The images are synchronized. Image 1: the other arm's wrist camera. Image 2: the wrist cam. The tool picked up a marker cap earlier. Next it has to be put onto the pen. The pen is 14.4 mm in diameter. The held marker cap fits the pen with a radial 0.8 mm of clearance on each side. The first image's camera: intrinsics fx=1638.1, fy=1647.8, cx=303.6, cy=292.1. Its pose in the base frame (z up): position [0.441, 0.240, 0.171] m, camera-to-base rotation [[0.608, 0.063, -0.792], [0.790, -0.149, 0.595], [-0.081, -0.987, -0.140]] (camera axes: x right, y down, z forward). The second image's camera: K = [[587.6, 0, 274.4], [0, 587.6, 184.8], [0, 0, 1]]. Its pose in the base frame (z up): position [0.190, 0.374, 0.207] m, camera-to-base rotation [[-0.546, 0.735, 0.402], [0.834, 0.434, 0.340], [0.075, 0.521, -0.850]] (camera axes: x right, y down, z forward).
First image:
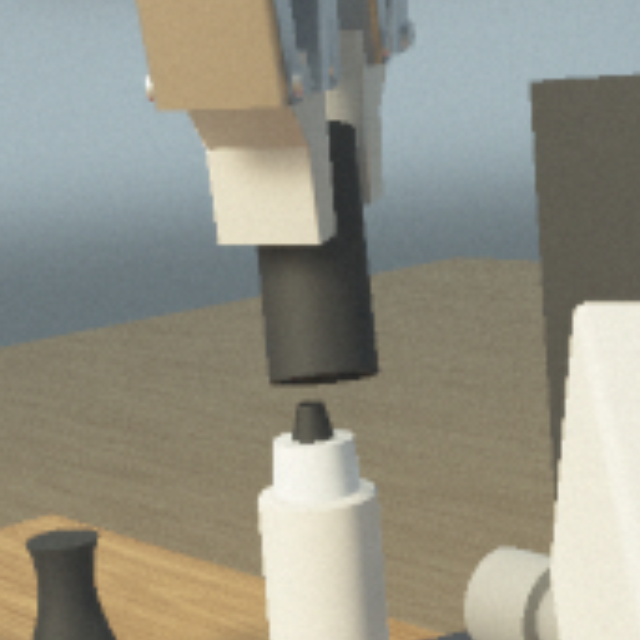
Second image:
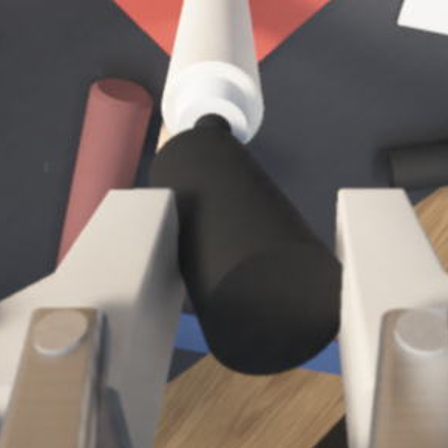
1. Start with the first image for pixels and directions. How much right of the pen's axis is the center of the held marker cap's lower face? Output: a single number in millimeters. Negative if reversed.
2.5

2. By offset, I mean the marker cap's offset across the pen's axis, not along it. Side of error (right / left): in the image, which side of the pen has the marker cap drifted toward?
Right

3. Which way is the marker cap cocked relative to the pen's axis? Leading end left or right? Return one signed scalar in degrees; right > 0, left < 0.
1

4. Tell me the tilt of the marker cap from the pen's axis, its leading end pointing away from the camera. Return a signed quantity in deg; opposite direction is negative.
-16

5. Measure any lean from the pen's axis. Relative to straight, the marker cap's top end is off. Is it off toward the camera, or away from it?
away

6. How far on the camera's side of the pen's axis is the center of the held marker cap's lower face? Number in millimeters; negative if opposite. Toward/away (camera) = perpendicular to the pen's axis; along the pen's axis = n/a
3.0

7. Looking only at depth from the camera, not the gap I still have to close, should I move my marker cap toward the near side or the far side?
Toward the far side.
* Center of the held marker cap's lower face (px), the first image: (324, 379)
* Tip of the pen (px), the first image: (310, 403)
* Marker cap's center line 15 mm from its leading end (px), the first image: (315, 287)
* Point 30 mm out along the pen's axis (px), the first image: (295, 218)
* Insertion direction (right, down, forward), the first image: [0.08, 0.99, 0.14]
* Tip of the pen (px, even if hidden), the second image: (211, 145)
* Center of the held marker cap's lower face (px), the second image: (201, 175)
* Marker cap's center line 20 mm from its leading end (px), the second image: (232, 229)
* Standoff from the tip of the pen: 4.2 mm
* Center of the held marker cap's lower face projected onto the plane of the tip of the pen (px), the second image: (202, 162)
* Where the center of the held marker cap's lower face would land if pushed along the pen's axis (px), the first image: (326, 405)
